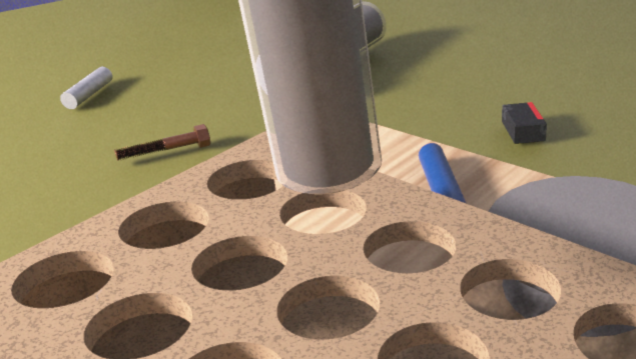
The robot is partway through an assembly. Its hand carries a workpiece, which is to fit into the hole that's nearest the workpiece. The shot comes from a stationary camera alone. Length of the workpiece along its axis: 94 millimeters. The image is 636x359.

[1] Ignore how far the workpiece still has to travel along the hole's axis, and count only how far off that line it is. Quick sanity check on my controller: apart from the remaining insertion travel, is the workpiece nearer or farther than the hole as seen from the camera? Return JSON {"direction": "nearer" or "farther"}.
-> {"direction": "farther"}
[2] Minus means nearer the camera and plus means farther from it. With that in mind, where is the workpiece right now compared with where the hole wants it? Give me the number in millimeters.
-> +6.5 mm
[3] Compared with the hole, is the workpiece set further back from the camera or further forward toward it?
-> Further back
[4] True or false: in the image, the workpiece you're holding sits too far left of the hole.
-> False
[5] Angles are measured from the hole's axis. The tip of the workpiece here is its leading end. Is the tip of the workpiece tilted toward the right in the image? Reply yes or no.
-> yes
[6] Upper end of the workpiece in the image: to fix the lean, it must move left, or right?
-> right
